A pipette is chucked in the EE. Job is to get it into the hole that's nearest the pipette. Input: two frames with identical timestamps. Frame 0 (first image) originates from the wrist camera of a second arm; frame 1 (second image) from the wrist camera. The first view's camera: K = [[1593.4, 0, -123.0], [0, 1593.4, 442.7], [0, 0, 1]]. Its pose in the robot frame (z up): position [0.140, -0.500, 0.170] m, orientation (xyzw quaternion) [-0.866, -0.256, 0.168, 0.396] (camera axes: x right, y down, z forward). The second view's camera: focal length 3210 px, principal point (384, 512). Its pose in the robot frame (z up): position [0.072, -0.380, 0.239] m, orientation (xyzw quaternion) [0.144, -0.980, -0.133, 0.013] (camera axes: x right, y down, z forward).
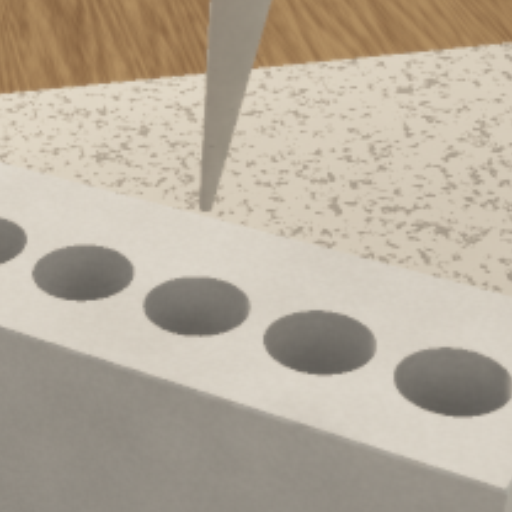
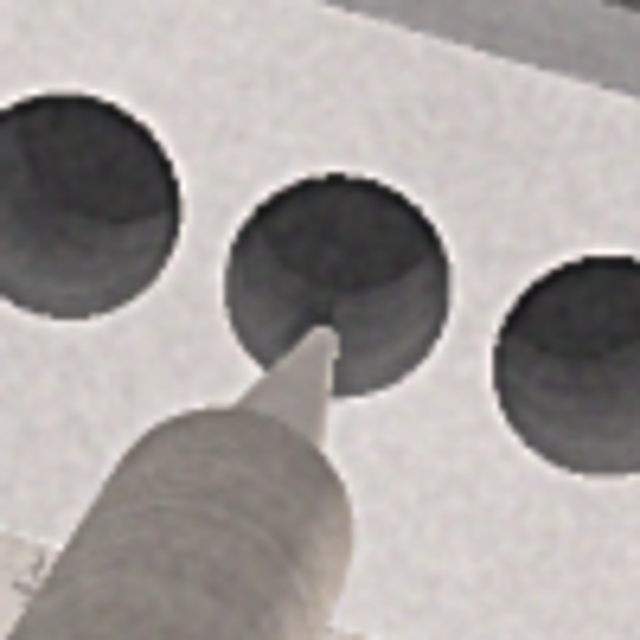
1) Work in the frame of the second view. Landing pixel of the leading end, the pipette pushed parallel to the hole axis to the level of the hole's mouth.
(329, 288)
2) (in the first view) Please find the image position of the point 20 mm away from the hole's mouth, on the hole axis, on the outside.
(203, 171)
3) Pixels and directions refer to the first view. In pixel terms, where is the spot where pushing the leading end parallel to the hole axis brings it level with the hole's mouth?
(200, 305)
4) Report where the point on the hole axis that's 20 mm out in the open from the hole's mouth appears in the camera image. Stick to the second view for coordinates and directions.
(327, 360)
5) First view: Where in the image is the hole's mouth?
(196, 305)
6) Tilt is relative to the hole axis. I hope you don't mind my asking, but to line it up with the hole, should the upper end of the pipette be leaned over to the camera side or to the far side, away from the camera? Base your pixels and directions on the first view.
Camera side
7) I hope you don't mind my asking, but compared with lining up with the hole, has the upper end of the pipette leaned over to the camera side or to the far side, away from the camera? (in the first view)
Far side
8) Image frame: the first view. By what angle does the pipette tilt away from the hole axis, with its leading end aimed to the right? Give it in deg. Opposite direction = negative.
-6
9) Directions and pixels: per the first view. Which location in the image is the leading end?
(205, 208)
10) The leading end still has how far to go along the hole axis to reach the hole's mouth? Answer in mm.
14.7 mm
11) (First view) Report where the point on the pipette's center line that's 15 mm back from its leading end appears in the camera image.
(223, 98)
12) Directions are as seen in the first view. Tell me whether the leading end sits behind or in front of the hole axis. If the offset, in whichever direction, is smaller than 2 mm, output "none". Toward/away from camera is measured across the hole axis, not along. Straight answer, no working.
none
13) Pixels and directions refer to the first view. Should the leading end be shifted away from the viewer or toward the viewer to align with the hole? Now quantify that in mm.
0.0 mm
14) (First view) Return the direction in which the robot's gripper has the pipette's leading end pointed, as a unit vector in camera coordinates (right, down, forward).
[-0.02, 0.78, 0.62]
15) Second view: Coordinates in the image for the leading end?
(322, 340)
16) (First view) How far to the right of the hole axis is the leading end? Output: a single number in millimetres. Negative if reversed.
0.5
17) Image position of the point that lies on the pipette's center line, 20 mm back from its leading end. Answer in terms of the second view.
(271, 442)
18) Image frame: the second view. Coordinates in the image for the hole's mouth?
(337, 287)
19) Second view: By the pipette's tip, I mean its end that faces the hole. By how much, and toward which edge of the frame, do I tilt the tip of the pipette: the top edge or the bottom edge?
3° toward the bottom edge
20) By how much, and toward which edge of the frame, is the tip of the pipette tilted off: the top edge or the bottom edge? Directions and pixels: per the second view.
3° toward the top edge
